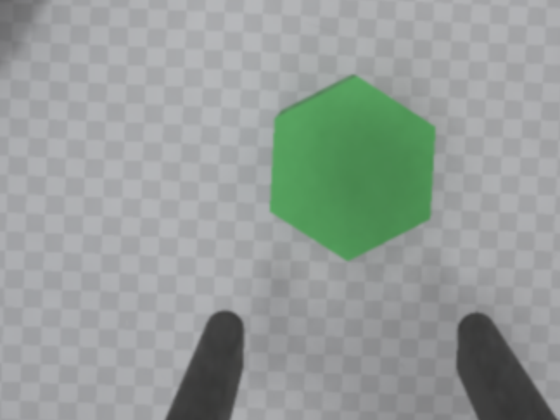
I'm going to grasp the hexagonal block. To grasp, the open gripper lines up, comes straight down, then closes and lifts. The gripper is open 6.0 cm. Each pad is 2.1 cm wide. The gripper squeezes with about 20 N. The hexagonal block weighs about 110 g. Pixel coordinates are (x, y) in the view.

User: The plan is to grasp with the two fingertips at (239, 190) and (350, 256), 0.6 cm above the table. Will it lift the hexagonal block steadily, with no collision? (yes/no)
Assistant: no
